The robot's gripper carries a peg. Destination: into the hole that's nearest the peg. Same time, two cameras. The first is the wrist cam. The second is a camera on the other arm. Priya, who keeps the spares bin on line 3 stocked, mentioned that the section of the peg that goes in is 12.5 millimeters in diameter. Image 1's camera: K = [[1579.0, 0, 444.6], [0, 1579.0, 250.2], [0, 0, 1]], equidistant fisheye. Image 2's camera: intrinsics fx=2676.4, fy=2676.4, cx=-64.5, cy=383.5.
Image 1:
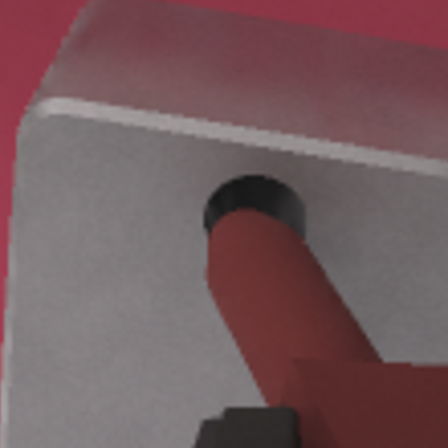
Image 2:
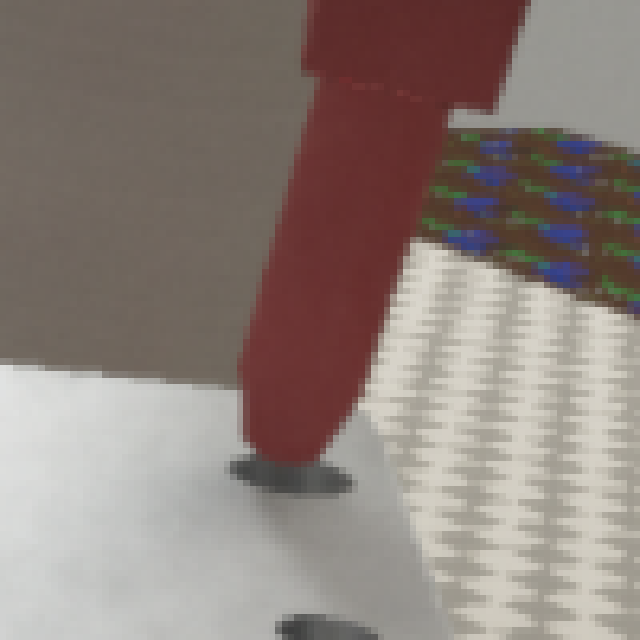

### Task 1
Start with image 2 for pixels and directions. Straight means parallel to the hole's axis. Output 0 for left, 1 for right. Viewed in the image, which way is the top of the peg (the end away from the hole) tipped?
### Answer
1
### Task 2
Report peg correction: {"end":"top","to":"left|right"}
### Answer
{"end":"top","to":"left"}
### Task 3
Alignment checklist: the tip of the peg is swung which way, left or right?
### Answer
left
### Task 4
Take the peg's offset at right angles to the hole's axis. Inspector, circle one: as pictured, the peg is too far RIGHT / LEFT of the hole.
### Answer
Left
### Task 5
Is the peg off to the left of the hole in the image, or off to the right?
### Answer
It's off to the left.
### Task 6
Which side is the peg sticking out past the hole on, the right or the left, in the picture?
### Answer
left
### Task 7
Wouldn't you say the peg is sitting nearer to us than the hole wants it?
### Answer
No
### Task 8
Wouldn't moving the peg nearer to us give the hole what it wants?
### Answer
Yes
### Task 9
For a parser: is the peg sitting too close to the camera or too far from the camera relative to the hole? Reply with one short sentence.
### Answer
It is too far from the camera.
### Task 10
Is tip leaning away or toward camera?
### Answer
away
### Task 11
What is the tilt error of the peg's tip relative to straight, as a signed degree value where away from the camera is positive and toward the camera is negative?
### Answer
+18.6°
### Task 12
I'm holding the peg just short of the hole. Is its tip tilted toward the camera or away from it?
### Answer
Away from the camera.
